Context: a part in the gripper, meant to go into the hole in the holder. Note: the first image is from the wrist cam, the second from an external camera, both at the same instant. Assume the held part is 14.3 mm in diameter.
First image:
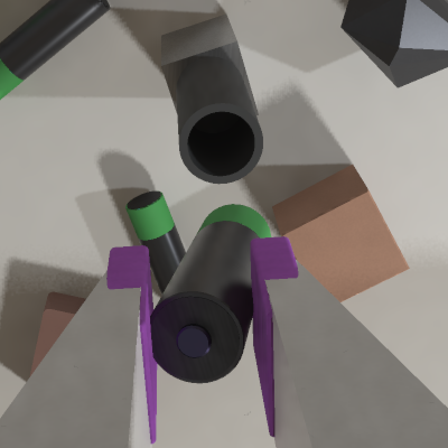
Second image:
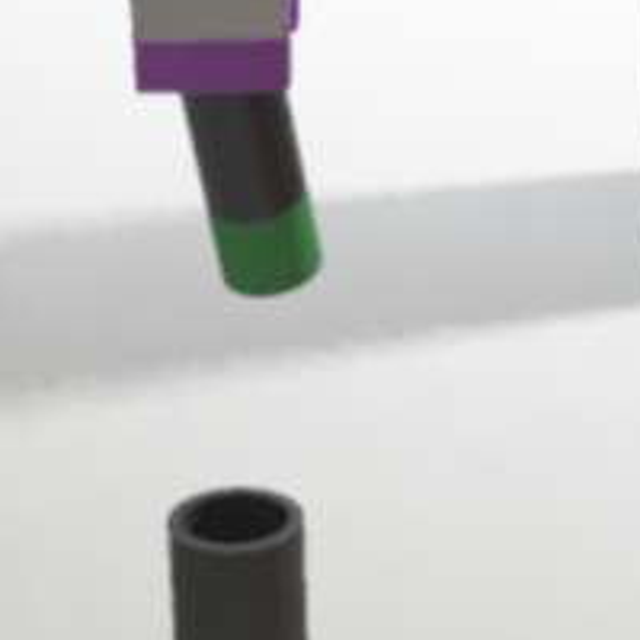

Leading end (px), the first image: [235, 238]
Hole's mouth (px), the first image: [221, 144]
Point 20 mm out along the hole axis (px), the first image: [226, 173]
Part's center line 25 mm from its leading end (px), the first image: [218, 280]
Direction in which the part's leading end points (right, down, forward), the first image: [0.21, -0.28, 0.94]
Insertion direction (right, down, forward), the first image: [0.01, -0.41, 0.91]
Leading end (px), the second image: [272, 269]
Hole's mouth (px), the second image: [235, 518]
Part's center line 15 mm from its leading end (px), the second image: [252, 178]
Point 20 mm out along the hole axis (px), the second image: [230, 394]
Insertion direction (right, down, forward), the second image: [0.06, 0.85, 0.52]
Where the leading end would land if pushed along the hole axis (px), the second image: [281, 517]
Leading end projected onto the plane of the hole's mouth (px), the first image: [222, 170]

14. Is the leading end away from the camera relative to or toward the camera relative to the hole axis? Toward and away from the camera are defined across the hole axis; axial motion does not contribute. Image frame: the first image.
Away

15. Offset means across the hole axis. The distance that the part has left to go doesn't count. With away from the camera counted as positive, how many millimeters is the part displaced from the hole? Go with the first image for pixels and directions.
7 mm

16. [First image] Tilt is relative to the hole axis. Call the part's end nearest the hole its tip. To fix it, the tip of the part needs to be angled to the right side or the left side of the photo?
It needs to be angled to the left side.

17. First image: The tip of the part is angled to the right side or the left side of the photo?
It is angled to the right side.

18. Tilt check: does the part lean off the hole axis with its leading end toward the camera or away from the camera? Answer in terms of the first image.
Away

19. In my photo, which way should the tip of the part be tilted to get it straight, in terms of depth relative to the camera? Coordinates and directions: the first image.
Toward the camera
